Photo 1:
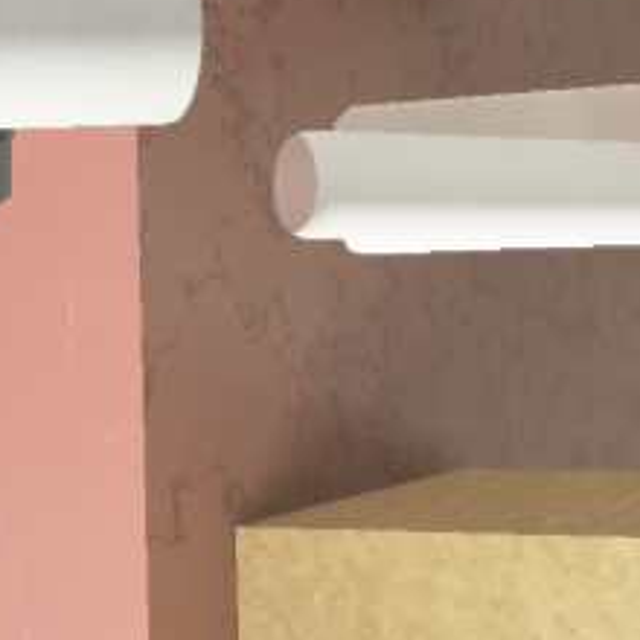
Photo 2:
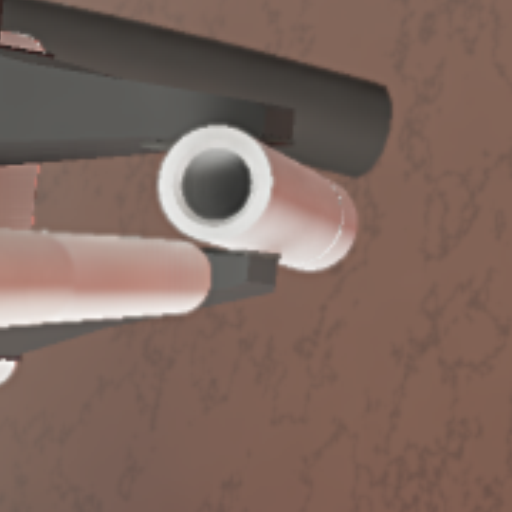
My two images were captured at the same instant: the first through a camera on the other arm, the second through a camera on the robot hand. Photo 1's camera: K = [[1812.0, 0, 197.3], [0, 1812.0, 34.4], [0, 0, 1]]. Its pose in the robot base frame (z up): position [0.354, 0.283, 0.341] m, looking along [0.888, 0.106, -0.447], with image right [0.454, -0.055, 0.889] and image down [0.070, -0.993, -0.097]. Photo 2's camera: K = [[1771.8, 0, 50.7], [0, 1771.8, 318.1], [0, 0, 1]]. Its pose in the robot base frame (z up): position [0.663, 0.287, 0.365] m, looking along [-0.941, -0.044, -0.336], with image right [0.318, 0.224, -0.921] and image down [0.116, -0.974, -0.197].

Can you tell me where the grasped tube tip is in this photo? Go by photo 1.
(295, 183)
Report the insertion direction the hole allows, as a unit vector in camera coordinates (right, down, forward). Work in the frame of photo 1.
[-0.92, 0.01, -0.39]
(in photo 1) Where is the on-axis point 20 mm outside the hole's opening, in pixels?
(406, 26)
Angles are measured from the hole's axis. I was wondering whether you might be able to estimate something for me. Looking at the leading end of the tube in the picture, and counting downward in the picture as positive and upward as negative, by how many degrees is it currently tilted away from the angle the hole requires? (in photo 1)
-4°
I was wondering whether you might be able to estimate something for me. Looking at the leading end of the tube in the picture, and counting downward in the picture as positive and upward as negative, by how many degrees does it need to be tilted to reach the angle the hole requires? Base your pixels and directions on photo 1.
+4°
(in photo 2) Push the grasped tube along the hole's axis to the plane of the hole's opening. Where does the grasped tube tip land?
(204, 281)
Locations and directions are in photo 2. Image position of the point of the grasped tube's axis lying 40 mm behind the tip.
(52, 277)
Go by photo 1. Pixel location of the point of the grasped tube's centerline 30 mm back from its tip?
(625, 191)
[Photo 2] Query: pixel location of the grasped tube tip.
(179, 276)
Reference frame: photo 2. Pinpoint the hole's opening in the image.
(214, 183)
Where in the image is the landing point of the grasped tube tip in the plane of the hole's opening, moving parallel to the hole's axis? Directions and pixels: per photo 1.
(166, 189)
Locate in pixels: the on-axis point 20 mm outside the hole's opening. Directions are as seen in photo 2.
(165, 163)
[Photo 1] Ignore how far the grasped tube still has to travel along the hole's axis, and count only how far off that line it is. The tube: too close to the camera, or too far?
Too far
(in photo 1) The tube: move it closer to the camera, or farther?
Closer
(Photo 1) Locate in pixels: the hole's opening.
(165, 29)
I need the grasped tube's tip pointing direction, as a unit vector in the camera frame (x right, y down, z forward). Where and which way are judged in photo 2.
[0.36, -0.02, 0.93]
